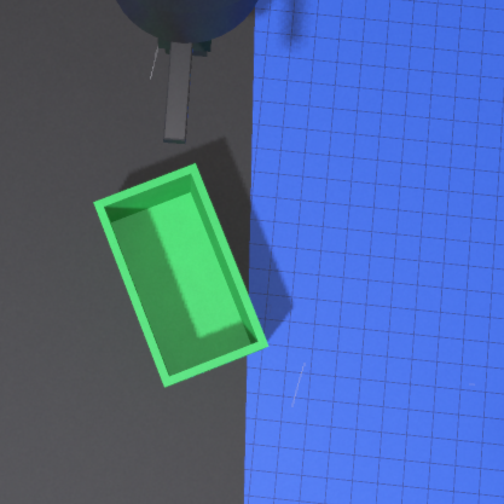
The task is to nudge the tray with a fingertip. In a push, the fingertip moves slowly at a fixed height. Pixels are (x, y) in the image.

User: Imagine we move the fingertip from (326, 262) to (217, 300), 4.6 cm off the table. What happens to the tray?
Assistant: It slides, and turns clockwise by about 20° (seen from above).
